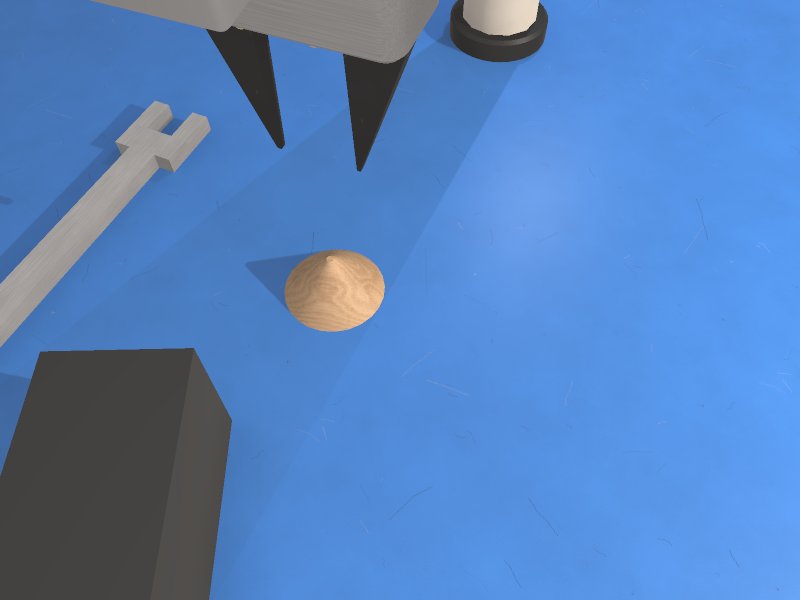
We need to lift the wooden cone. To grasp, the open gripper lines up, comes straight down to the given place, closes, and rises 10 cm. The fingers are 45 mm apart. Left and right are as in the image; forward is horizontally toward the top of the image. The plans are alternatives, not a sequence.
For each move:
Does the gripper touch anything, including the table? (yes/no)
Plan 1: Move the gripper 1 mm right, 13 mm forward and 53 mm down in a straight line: no
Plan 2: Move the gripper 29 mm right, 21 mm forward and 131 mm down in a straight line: yes
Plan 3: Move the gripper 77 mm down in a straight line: no
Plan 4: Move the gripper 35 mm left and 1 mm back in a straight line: no
